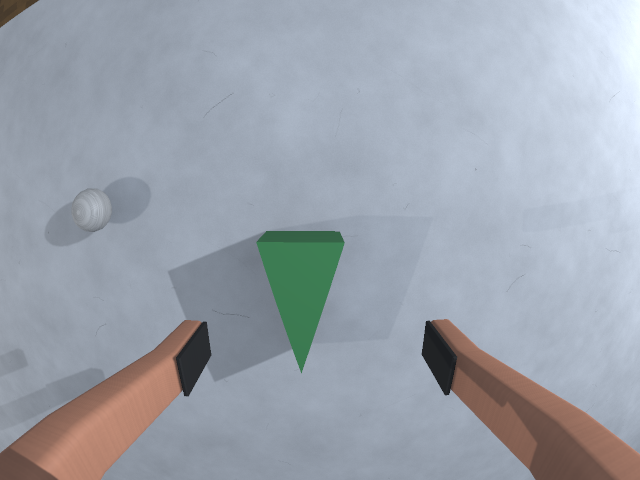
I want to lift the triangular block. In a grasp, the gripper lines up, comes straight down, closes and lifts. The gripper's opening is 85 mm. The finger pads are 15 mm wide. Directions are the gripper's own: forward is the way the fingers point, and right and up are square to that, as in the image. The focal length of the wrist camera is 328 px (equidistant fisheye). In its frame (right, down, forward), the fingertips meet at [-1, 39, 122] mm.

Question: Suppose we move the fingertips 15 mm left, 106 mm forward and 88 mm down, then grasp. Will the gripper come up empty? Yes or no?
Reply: Yes

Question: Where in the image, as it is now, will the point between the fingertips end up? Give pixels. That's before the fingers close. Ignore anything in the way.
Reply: [297, 374]

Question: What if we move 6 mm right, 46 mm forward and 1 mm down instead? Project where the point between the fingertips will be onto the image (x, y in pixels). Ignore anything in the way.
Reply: [327, 300]

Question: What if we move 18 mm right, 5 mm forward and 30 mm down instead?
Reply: [357, 393]

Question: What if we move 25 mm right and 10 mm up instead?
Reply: [381, 318]

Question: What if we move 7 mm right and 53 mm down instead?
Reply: [331, 438]
